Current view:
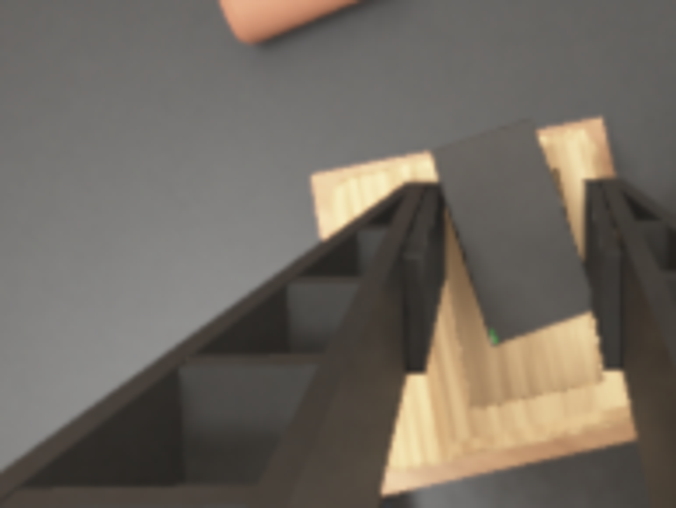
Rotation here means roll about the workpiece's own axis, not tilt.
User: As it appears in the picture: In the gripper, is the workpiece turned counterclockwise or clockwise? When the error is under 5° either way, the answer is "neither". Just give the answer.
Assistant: Counterclockwise
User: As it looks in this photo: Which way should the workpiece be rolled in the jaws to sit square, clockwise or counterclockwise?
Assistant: Clockwise
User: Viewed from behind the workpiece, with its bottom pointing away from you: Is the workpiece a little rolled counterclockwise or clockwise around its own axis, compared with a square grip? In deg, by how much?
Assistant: Counterclockwise, 18°
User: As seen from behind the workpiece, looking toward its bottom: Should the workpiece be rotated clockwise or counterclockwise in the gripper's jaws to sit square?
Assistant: Clockwise
